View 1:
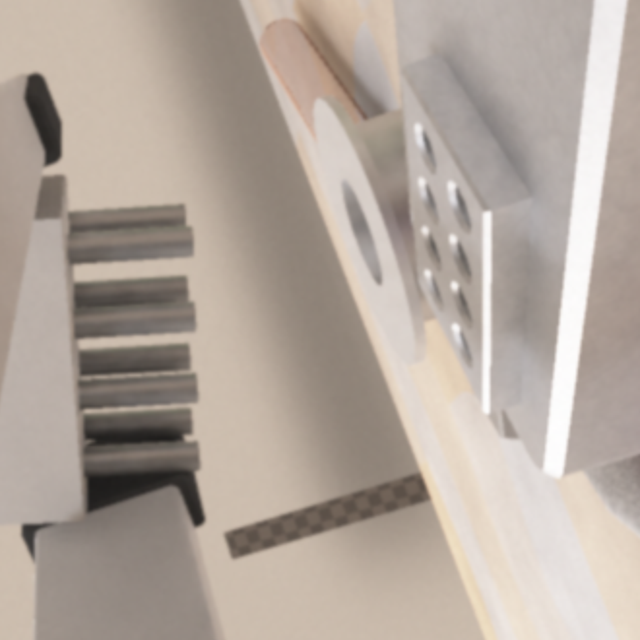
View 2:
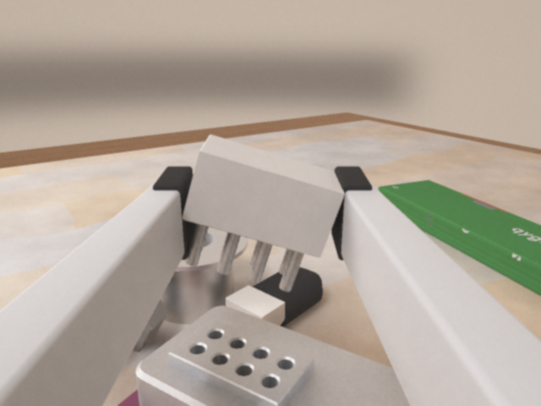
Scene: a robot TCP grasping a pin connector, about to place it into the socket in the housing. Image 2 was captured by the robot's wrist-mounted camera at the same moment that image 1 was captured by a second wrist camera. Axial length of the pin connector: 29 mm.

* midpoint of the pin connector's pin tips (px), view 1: (192, 337)
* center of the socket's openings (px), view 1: (445, 253)
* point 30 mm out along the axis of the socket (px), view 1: (167, 346)
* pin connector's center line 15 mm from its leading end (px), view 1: (51, 346)
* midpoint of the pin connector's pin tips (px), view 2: (239, 267)
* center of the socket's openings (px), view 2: (240, 355)
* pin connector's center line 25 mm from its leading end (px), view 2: (268, 178)
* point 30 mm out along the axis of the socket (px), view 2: (239, 257)
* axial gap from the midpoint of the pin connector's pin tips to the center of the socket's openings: 27 mm
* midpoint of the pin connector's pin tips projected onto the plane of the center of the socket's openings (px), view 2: (241, 355)
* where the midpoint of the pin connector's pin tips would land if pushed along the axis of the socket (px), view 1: (445, 252)
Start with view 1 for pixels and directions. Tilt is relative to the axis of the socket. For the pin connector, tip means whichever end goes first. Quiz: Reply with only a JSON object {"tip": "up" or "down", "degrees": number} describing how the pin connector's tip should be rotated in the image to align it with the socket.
{"tip": "up", "degrees": 15}
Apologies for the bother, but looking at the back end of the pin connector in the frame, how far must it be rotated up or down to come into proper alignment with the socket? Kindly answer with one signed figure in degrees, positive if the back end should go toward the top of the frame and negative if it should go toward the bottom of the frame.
-15°
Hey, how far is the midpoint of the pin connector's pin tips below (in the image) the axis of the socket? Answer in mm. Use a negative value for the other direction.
0
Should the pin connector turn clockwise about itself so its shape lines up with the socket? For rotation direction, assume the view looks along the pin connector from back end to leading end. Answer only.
yes
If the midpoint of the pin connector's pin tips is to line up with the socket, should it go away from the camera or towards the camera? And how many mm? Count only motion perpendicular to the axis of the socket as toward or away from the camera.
0 mm
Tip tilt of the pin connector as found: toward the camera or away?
As found, the tip is tilted 7° away from the camera.
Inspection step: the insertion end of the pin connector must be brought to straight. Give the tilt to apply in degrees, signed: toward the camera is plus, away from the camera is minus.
7°
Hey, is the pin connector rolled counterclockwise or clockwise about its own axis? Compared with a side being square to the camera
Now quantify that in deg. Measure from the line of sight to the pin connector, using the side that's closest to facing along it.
clockwise, 23 degrees
